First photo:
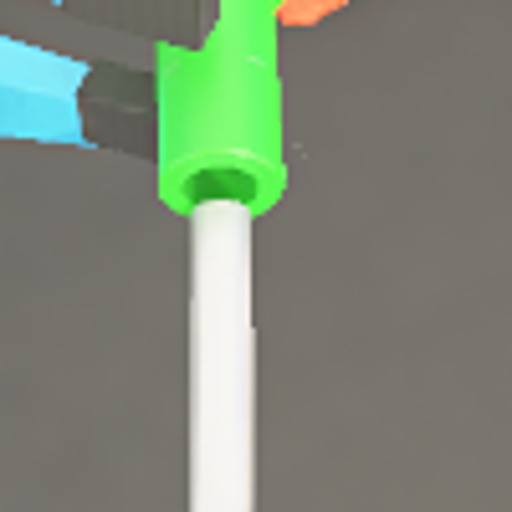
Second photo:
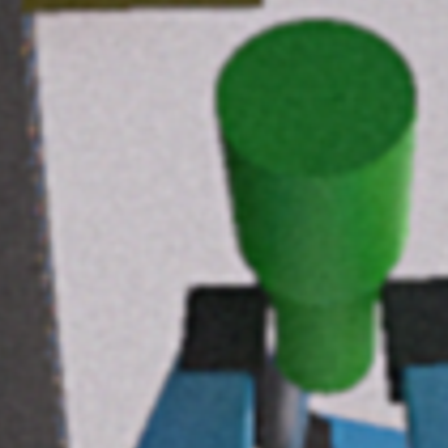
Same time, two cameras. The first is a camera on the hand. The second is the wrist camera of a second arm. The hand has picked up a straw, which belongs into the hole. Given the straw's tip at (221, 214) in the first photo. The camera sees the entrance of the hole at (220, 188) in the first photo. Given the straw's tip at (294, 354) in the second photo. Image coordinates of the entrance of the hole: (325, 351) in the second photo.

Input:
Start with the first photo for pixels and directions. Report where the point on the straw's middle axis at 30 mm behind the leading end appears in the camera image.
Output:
(221, 453)
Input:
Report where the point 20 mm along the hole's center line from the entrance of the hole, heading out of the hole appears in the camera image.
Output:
(224, 337)
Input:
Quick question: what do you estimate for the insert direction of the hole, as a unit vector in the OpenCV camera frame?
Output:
[0.02, -0.93, 0.36]
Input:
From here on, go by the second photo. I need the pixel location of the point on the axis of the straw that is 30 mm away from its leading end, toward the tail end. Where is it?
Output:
(281, 435)
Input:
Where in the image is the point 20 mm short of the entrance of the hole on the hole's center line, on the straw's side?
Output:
(327, 406)
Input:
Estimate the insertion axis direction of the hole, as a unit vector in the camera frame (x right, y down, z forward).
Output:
[-0.10, -0.47, -0.88]
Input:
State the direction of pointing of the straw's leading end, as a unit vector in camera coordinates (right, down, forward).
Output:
[0.01, -0.48, -0.87]
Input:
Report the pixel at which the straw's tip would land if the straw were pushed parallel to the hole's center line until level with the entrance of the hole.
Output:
(294, 352)
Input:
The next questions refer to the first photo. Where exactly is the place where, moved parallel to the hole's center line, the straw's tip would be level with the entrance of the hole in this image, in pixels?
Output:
(220, 210)
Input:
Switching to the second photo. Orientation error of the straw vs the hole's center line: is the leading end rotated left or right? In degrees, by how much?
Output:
Right, 6°
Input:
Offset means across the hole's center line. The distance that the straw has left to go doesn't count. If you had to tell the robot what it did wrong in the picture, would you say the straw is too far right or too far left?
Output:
I'd say it's too far left.
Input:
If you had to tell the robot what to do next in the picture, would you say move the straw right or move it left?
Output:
I'd say move it right.
